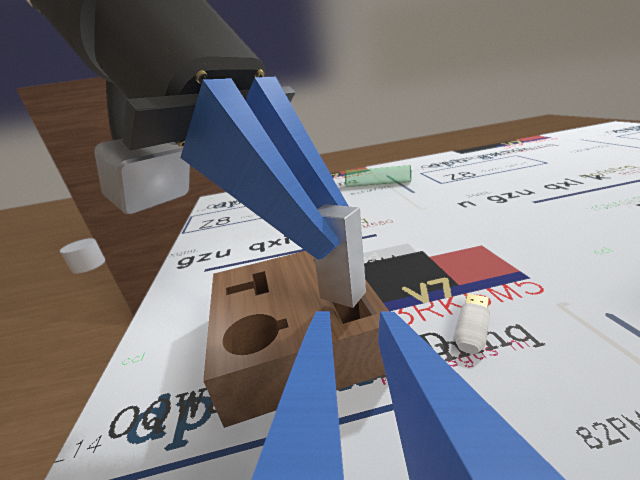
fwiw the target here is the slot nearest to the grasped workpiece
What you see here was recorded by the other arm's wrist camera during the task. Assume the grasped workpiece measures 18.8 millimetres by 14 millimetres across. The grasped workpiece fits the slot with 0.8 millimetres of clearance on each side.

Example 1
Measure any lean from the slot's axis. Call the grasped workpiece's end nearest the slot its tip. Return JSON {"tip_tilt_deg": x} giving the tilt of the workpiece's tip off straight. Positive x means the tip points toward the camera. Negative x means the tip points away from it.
{"tip_tilt_deg": 2}
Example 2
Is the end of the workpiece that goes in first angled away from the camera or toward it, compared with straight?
toward
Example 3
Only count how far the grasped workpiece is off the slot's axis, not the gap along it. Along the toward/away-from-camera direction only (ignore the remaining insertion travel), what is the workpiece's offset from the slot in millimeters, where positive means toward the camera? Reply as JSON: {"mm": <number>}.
{"mm": 2.3}
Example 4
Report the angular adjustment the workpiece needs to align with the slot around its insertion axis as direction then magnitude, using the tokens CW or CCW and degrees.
CW 42
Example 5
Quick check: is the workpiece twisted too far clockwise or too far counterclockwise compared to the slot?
counterclockwise
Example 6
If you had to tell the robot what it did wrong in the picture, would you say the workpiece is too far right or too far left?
I'd say it's too far left.
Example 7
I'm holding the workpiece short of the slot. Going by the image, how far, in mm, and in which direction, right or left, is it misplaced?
3.2 mm, left
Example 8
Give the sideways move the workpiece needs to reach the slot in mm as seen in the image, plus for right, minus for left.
+3.2 mm
